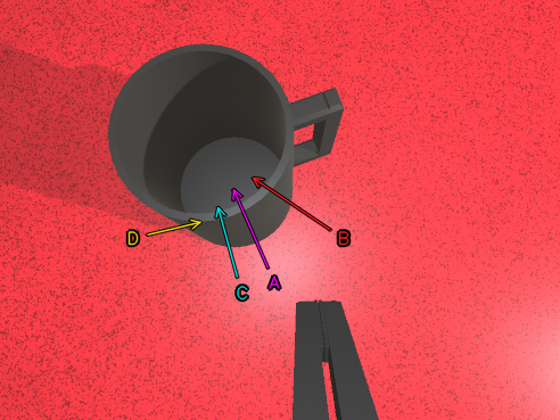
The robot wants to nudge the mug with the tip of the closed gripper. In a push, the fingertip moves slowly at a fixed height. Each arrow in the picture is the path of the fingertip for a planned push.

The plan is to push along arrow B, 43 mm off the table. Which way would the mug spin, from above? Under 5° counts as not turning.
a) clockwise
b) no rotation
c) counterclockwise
b
